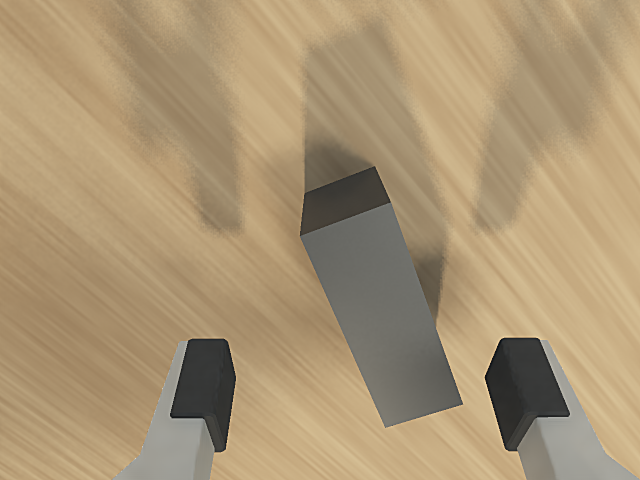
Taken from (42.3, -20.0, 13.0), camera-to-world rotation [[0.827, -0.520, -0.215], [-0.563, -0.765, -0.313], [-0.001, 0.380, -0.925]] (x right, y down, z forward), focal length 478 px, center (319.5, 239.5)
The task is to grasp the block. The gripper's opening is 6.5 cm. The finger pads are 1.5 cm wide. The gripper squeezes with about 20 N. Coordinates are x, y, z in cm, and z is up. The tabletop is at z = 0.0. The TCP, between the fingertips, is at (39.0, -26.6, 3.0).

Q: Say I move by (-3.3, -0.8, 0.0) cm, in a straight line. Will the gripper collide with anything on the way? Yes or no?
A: Yes

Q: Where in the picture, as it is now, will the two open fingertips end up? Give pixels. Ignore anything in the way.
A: (155, 434) and (395, 434)

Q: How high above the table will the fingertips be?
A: 3.0 cm

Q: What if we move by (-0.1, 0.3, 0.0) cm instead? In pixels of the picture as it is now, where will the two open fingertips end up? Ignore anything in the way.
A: (222, 353) and (482, 352)

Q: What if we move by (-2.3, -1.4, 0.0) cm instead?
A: (199, 434) and (439, 433)
